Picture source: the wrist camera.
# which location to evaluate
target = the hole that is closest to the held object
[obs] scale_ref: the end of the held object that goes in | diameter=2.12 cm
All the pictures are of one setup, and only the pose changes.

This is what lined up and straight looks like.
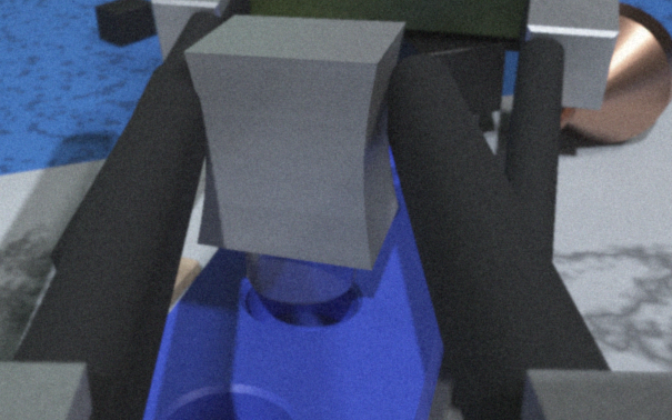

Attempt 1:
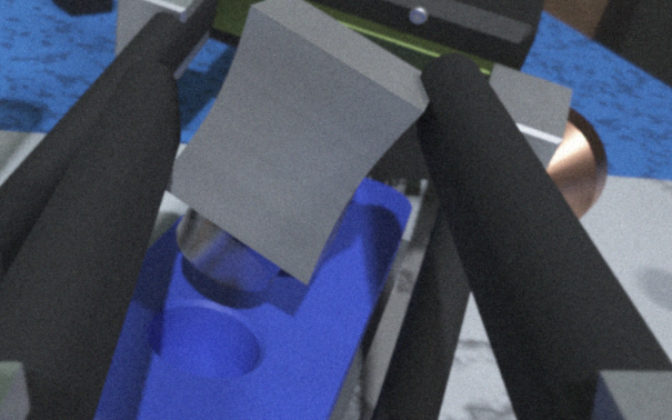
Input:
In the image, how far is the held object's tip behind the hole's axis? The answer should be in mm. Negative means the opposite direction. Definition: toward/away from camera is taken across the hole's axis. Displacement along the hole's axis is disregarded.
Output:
8

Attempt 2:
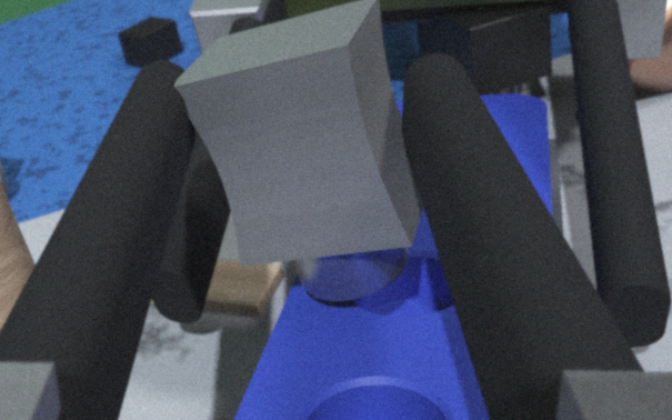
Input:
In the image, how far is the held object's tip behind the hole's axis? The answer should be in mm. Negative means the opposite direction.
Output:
-2
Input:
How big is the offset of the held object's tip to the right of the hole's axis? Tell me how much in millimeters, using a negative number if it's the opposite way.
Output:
-9

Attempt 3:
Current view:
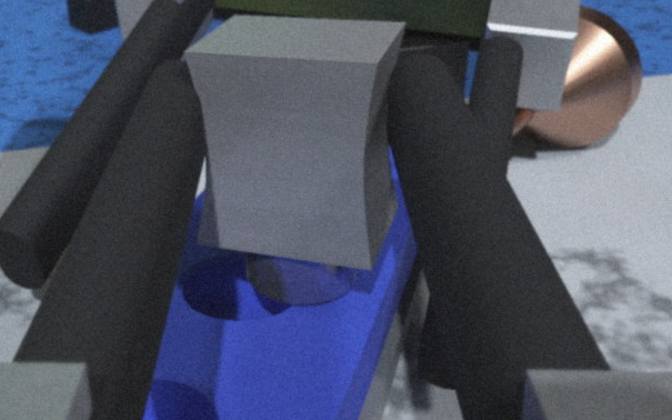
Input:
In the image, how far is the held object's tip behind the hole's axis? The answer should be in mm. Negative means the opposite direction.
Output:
3
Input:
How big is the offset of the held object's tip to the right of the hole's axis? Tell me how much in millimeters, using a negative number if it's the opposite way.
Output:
12

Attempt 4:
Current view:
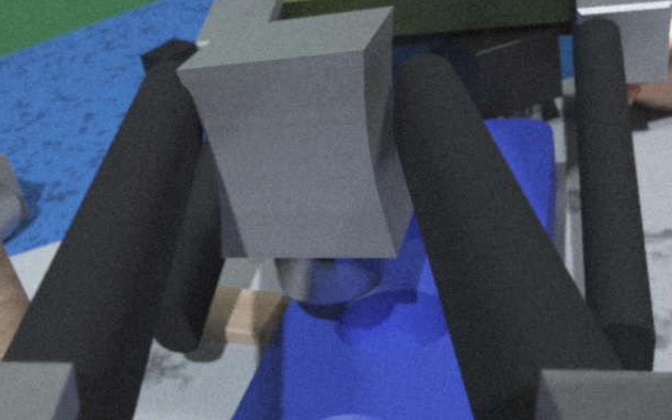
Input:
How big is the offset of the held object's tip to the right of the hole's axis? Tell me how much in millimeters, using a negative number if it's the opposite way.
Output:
-10

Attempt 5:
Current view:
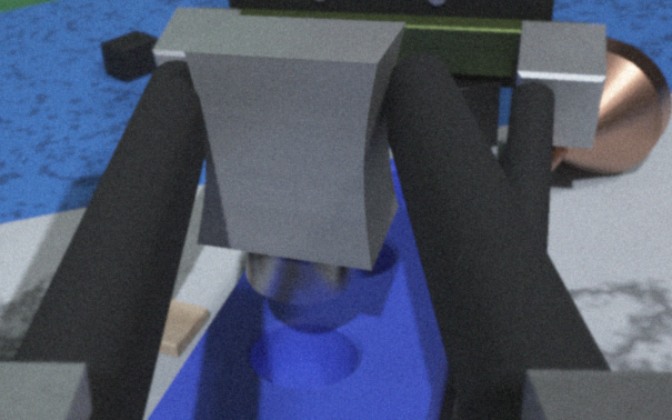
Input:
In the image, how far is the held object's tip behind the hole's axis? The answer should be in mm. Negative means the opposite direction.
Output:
-2
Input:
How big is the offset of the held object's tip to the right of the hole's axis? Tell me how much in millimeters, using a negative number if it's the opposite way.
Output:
0
